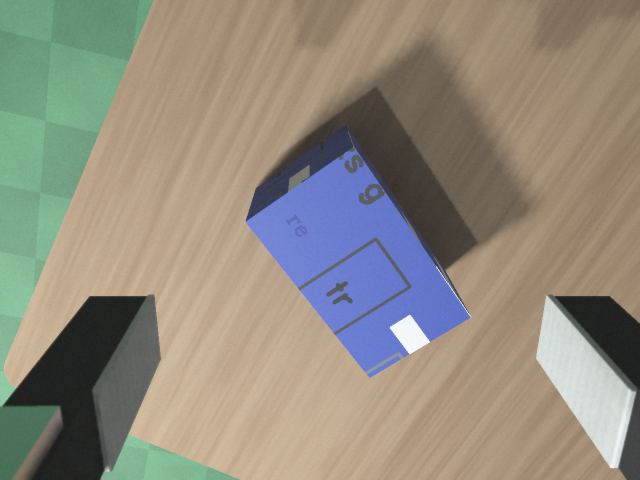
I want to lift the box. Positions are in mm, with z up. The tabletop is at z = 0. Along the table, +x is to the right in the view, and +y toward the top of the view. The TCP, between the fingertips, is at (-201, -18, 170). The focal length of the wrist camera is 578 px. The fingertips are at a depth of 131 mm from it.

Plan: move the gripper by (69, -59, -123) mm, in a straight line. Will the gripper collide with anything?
Yes.

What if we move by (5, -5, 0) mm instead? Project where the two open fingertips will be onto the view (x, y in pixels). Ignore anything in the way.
(181, 346) and (558, 345)

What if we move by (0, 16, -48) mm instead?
(192, 199) and (486, 200)
